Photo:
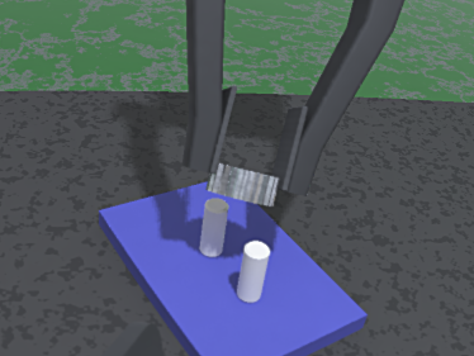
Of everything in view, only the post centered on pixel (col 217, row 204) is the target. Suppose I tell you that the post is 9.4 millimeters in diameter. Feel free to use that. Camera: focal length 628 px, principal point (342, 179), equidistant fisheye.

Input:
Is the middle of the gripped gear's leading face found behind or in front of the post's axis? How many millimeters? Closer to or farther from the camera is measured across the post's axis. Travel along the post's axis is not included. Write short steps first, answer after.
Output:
Lower end at (239, 197), post at (217, 204)
Gap along the axis ≈ 10.3 mm
Pushed straight on, it lands at (235, 219)
Its miss has a component of 11.9 px toward the viewer
Scale that way ≈ 1.59 px/mm
Offset = 11.9 / 1.59 = 7.5 mm
Final answer: 7.5 mm in front

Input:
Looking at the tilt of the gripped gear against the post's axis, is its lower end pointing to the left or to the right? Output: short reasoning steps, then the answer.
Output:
Lower end at (239, 197)
10 mm back along its center line: (245, 171)
If it were straight, that would be at (242, 176)
The difference has a component of 2.3 px to the right
At about 2.71 px/mm, that's 2.3 / 2.71 = 0.8 mm
Its back end leans asin(0.8 / 10) = 5° that way, so its lower end points to the left
Final answer: Left

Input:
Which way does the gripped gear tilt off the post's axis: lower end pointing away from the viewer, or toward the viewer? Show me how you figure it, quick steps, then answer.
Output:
If it were straight, the gripped gear would be seen about 53° from end-on
It's seen about 87° from end-on
Its back end leans 87 - 53 = 34° away from the viewer, so its lower end points toward the viewer
Final answer: Toward
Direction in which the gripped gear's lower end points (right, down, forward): [-0.24, 0.97, -0.02]
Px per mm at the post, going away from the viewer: 1.6
